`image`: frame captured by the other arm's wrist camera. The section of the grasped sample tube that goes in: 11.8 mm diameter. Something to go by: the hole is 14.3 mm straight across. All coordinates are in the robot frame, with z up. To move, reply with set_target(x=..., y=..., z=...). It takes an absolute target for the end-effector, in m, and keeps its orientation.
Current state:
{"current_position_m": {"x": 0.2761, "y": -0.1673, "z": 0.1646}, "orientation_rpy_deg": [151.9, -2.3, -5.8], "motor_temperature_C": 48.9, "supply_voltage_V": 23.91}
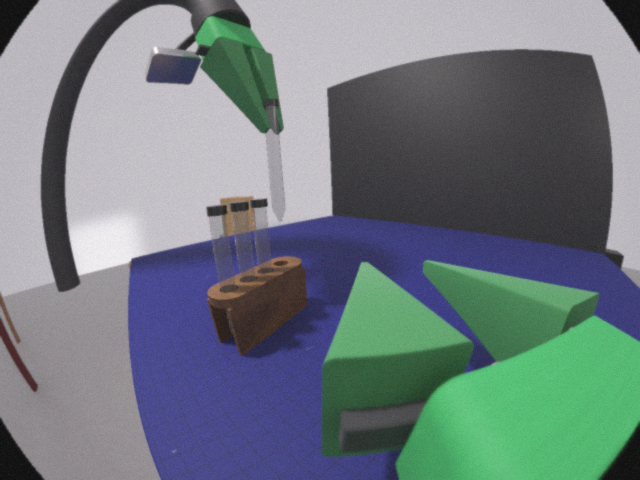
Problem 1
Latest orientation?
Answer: [151.9, -2.3, -5.8]
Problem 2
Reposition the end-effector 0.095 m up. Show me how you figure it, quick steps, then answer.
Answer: Now at {"x": 0.2761, "y": -0.1673, "z": 0.1646}
Move by {"x": 0.0000, "y": 0.0000, "z": 0.0950}
x: 0.2761 + 0.0000 = 0.2761
y: -0.1673 + 0.0000 = -0.1673
z: 0.1646 + 0.0950 = 0.2596
Answer: set_target(x=0.2761, y=-0.1673, z=0.2596)
